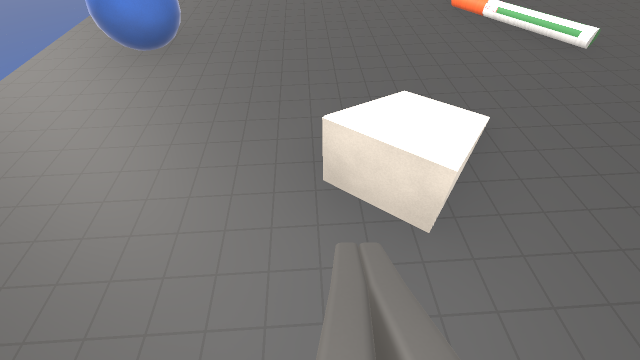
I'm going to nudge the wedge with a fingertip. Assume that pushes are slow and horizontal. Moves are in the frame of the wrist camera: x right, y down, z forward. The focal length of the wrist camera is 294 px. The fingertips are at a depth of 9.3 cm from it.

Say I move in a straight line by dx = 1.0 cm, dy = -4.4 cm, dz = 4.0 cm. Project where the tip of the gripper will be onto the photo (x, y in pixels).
[369, 151]

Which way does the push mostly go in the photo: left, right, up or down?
up

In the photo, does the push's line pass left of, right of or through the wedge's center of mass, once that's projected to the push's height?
Left of it

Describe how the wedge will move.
It slides, and turns clockwise by about 10° (seen from above).
